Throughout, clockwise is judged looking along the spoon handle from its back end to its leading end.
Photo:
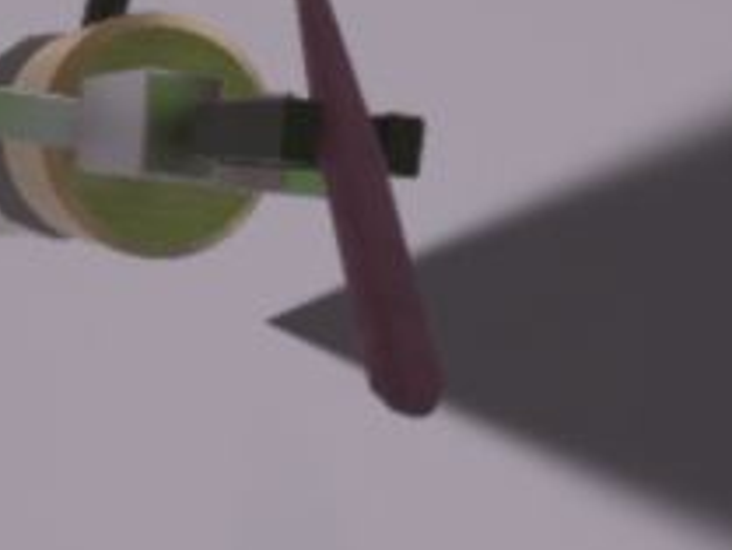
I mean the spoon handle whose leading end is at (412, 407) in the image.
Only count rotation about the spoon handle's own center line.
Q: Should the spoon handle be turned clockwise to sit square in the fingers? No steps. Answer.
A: yes

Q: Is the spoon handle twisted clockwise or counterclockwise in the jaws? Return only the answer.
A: counterclockwise
